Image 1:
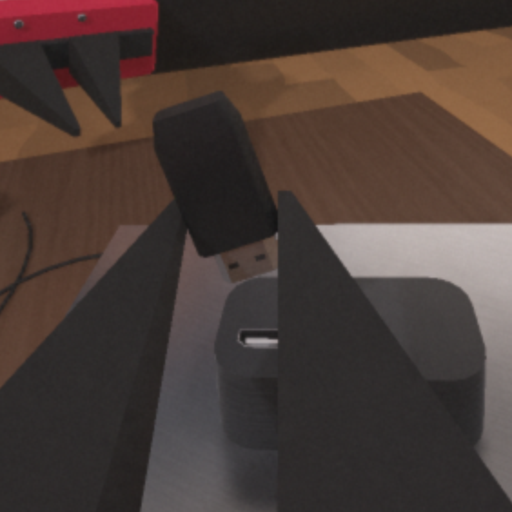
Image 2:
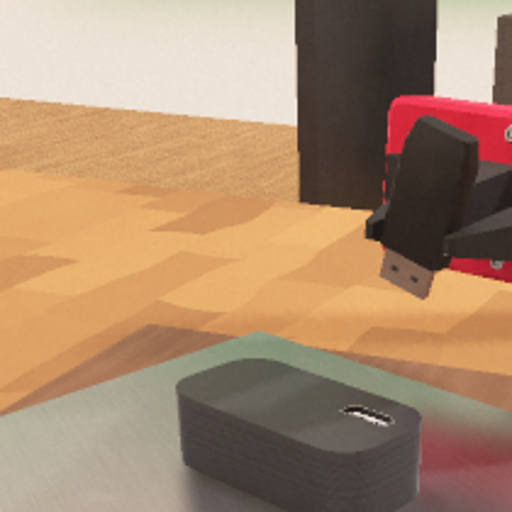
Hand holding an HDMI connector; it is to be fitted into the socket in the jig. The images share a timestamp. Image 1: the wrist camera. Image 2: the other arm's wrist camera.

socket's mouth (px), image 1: [267, 338]
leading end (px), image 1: [253, 271]
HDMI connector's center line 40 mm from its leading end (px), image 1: [190, 112]
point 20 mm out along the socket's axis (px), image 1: [262, 271]
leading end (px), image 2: [405, 286]
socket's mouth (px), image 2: [369, 415]
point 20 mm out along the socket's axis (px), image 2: [370, 342]
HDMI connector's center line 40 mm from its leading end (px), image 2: [446, 135]
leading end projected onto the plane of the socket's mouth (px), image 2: [401, 398]
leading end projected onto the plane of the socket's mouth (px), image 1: [262, 386]

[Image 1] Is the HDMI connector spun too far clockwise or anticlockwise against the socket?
anticlockwise

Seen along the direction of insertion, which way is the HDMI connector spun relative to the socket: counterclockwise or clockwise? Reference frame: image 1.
It's spun counterclockwise.

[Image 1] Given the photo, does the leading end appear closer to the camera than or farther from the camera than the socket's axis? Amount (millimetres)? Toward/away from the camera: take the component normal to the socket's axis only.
closer, 14.5 mm

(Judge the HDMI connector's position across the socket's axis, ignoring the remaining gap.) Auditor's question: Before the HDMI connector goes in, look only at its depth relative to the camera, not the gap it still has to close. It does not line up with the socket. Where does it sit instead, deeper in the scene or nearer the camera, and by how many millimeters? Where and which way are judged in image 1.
Nearer the camera, 14.5 mm

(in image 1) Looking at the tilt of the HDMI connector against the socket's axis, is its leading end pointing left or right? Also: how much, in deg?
right, 16°

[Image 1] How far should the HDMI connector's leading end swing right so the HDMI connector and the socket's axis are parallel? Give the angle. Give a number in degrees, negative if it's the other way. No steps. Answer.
-16

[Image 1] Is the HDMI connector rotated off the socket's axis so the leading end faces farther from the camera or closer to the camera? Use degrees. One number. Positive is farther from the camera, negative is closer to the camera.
-2

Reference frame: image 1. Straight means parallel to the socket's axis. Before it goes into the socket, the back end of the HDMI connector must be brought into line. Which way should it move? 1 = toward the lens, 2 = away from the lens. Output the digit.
1

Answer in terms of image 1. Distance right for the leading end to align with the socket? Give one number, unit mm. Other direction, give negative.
2.0
